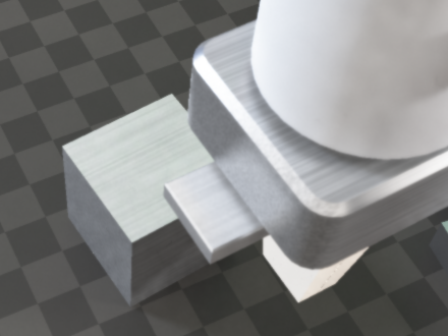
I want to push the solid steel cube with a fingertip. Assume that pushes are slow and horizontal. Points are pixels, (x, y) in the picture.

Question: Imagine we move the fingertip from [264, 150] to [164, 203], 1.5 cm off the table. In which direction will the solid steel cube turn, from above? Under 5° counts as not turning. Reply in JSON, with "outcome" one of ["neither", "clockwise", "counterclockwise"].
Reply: {"outcome": "neither"}
